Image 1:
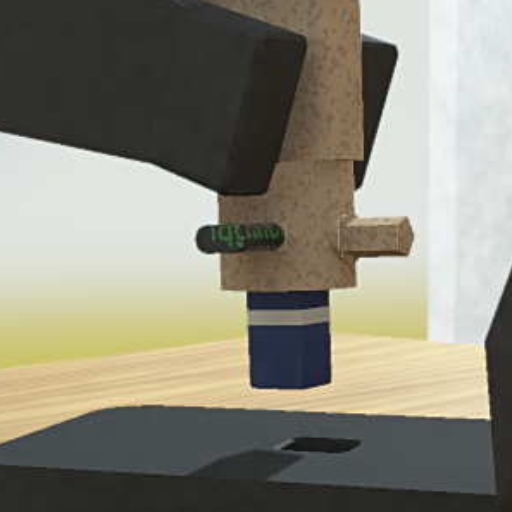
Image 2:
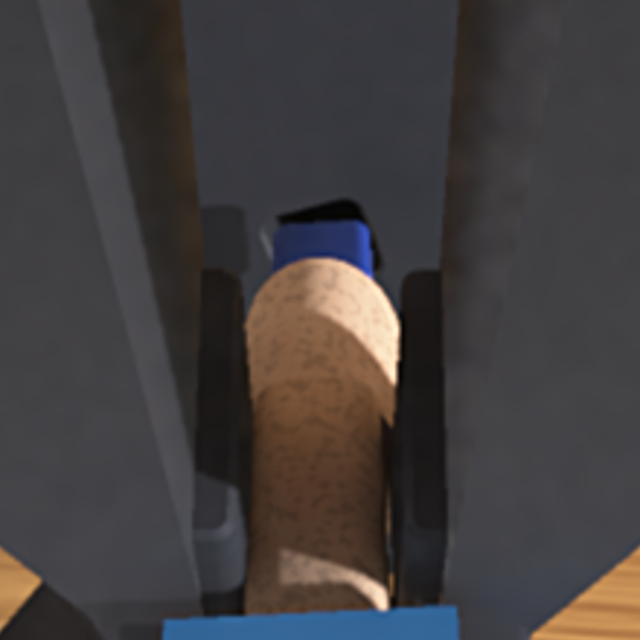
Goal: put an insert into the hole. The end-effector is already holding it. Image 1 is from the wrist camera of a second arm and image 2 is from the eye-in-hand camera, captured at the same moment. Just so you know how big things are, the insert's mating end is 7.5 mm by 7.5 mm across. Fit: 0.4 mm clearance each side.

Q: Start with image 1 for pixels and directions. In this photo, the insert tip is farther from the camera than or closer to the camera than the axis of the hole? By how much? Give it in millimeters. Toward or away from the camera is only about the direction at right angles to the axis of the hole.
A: farther, 2.4 mm
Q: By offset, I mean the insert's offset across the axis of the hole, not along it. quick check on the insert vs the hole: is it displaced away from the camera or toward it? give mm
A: away from the camera, 2.4 mm
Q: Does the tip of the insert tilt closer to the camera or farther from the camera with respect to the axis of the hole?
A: closer
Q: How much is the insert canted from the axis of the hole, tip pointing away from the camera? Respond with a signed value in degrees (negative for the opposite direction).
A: -1.5
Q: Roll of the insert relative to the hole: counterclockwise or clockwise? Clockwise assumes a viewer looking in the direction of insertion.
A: clockwise
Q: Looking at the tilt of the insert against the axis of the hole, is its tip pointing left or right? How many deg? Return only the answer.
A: right, 1.4 deg
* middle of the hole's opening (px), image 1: [318, 444]
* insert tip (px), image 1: [291, 385]
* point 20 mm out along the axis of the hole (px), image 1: [317, 269]
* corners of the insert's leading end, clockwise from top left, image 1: [246, 388], [281, 381], [335, 383], [301, 390]
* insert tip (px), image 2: [323, 260]
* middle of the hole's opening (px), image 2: [323, 248]
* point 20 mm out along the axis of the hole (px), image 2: [321, 413]
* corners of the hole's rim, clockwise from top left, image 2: [259, 223], [355, 197], [385, 274], [292, 297]
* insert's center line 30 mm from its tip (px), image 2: [323, 524]
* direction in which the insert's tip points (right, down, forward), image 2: [-0.01, -0.71, 0.70]
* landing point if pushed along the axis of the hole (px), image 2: [323, 210]
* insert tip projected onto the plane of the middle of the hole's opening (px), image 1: [291, 441]
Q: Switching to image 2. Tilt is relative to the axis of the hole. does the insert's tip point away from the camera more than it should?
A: yes
